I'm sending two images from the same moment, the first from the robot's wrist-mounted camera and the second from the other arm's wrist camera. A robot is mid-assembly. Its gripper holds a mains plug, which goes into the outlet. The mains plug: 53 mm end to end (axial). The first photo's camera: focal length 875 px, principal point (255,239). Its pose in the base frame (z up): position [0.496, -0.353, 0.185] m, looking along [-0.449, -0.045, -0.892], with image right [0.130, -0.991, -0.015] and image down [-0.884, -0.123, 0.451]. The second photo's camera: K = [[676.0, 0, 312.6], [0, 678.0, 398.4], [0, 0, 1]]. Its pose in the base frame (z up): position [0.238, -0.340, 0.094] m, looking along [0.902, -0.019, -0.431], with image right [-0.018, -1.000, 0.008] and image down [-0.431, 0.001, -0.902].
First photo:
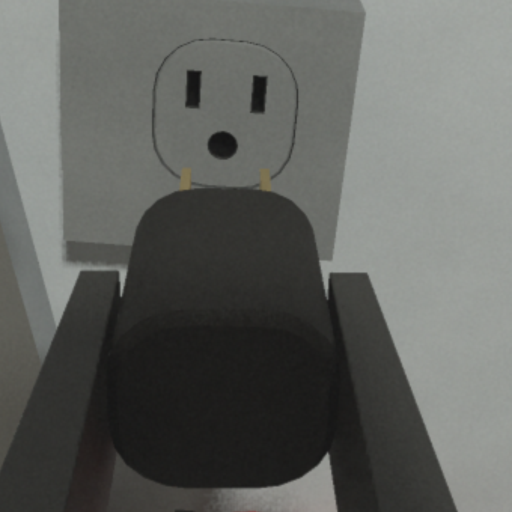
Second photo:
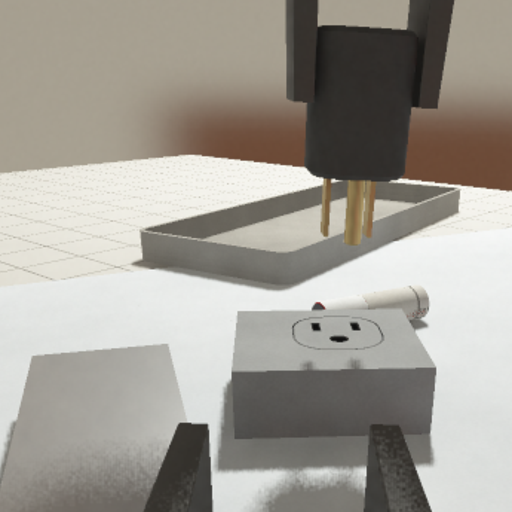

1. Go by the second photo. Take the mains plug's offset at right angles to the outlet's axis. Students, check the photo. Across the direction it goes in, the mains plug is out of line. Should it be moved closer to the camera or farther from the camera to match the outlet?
Farther
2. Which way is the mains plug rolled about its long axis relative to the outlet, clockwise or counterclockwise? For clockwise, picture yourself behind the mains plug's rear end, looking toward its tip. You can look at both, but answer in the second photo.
Counterclockwise
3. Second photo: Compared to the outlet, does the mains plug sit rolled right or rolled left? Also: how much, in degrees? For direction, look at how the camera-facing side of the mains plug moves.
Right, 3°
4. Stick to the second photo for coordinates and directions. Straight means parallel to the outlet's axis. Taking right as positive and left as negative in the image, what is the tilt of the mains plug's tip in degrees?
-2°
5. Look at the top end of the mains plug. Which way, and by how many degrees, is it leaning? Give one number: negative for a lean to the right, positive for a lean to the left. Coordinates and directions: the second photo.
-2°
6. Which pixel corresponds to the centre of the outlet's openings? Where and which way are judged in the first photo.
(224,117)
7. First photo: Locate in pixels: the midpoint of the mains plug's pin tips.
(225,212)
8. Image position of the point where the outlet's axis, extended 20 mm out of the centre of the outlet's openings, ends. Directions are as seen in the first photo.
(219,154)
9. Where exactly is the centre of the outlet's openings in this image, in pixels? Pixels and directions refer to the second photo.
(337,332)
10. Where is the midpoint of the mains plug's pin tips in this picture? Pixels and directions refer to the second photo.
(348,239)
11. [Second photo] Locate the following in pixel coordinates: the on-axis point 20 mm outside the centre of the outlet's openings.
(338,269)
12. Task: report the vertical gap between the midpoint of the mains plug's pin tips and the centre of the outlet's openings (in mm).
30.5 mm
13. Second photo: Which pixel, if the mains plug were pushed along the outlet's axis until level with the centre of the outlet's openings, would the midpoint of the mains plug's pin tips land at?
(345,338)
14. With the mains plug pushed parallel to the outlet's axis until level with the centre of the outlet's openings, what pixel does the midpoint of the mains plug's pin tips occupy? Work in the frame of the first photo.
(232,147)
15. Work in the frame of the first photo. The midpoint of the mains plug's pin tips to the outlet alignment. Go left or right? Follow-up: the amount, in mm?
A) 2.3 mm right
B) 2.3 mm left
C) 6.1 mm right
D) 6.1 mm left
B
